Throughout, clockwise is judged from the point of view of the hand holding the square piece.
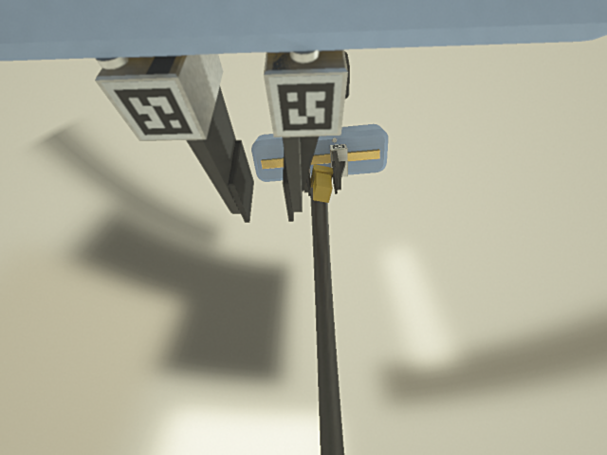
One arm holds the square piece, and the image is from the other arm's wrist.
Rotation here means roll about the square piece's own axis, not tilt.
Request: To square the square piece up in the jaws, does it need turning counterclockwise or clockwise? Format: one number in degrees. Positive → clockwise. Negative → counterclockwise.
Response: 16
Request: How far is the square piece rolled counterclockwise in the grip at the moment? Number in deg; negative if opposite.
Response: 16
